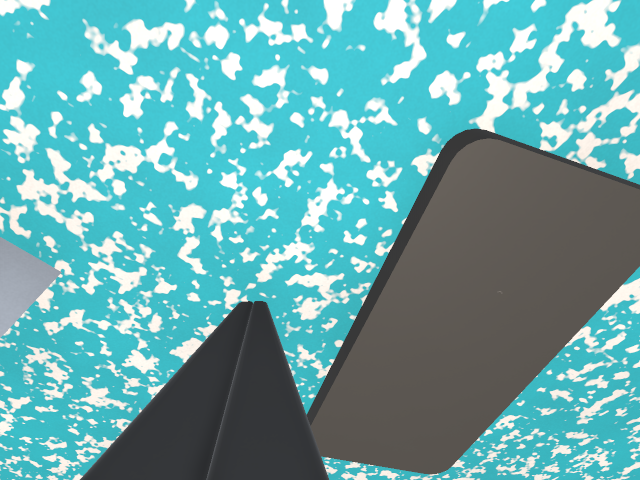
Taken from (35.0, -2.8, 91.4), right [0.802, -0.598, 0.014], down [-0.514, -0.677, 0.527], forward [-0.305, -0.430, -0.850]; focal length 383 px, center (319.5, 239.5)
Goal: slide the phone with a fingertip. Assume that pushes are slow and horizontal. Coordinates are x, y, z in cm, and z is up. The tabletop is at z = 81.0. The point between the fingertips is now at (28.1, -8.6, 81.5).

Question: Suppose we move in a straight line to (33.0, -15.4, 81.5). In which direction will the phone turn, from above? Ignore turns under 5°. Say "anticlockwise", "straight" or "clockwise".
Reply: straight

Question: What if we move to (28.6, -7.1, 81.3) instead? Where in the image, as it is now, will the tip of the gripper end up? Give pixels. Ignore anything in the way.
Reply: (235, 265)

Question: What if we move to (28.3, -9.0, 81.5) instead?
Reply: (265, 310)
